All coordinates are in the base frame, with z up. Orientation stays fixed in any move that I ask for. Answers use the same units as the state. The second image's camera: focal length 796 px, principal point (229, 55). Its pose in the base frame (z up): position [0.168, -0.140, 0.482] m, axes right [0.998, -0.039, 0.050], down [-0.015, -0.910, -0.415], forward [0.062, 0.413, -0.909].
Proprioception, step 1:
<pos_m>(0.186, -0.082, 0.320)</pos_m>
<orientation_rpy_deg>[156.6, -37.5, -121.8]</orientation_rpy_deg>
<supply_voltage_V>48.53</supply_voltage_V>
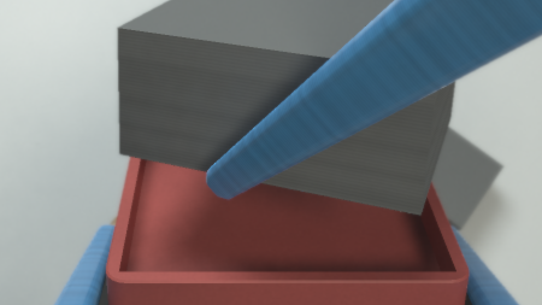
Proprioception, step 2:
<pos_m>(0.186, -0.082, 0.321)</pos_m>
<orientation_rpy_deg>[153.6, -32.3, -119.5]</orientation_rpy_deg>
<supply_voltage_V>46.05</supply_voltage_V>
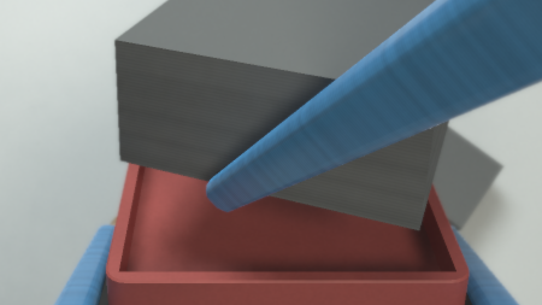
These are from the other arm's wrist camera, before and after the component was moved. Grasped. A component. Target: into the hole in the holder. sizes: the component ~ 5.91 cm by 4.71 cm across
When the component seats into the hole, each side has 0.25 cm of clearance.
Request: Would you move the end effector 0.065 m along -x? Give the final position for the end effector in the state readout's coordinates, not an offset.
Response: (0.121, -0.082, 0.321)
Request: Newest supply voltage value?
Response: 46.05 V
